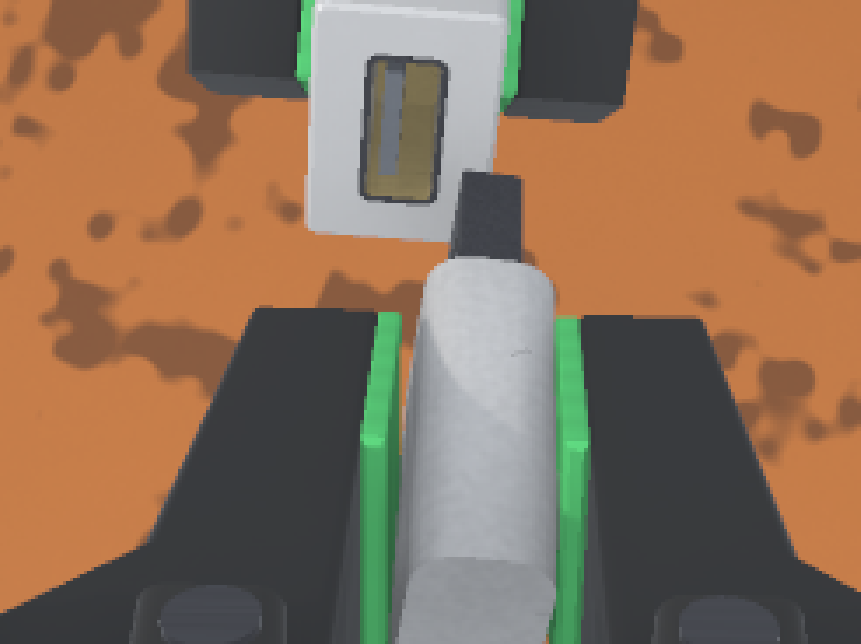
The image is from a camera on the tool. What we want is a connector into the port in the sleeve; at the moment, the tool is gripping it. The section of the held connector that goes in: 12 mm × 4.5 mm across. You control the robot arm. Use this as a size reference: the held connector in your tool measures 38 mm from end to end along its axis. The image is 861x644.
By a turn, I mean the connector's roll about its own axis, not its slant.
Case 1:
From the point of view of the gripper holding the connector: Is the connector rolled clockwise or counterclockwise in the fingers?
Clockwise
